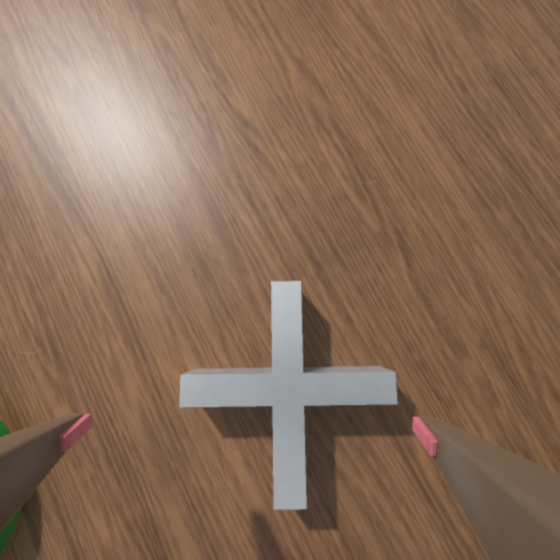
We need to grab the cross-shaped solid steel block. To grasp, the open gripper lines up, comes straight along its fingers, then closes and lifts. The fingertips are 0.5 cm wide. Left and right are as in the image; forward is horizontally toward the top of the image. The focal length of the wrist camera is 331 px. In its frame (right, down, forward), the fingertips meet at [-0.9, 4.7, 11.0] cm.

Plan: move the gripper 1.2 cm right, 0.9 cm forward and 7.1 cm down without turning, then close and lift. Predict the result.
A finger hits the cross-shaped solid steel block on the way in.

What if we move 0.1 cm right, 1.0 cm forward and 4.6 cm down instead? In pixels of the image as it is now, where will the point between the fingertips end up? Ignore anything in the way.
[263, 374]

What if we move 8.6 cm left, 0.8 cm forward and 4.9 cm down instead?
[84, 377]

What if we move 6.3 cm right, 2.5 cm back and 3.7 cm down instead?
[405, 460]

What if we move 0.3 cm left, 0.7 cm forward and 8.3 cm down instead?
[259, 371]
